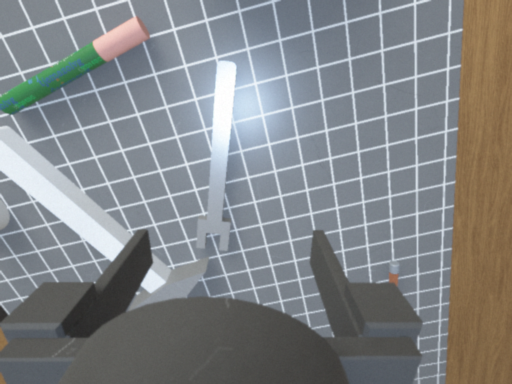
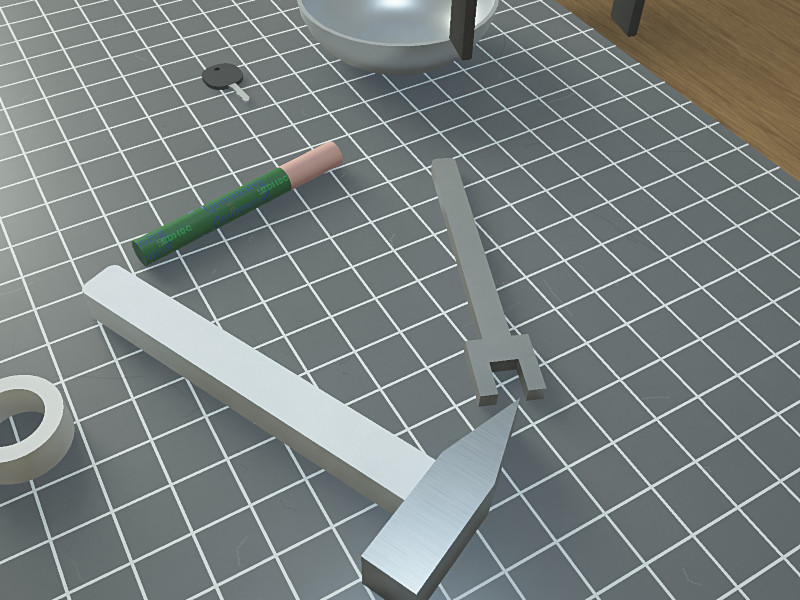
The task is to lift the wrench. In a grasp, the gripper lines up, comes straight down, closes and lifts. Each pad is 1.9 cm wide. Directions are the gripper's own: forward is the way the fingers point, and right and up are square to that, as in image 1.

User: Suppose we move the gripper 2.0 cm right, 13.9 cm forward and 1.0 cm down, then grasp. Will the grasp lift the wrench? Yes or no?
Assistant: No

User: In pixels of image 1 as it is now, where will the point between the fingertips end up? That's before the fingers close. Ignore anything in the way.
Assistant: [262, 174]

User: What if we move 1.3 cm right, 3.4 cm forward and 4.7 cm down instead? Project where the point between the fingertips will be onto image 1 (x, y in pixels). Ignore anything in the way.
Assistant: [257, 277]

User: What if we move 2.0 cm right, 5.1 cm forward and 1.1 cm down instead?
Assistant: [267, 216]

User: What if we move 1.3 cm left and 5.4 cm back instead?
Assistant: [169, 356]

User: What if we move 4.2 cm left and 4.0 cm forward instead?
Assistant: [167, 208]

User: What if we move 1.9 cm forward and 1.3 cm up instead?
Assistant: [233, 204]

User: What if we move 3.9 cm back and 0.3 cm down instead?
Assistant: [223, 321]

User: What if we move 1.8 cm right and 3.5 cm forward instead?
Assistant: [266, 212]
